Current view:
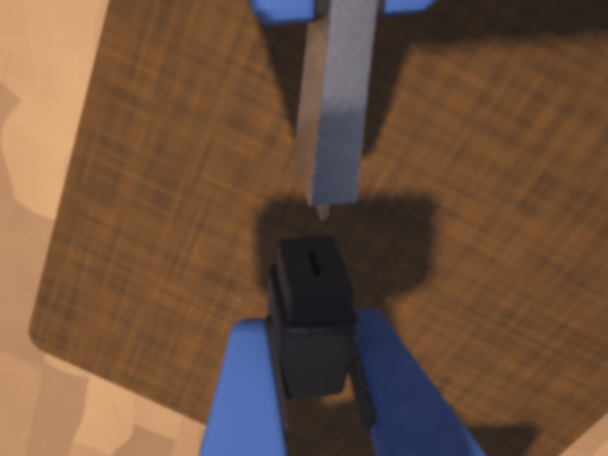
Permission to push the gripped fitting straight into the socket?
Yes. It's lined up and straight, so slide it straight in.
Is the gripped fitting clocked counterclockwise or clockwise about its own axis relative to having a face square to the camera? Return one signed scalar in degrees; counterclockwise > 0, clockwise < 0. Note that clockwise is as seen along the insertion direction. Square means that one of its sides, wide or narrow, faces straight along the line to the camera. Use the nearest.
15
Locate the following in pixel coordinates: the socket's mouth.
(314, 263)
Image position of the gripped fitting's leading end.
(320, 209)
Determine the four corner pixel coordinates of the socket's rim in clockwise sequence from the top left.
(306, 251), (314, 250), (322, 275), (314, 276)
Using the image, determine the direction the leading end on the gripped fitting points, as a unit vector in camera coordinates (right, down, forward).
[0.04, 0.68, 0.73]
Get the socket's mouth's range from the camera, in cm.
8.9 cm
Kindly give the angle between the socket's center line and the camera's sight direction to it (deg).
51
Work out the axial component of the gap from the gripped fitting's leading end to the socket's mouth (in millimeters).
10
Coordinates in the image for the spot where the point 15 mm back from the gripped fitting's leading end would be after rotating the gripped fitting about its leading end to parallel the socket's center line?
(330, 109)
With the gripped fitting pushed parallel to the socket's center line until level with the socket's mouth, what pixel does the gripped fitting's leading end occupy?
(314, 263)
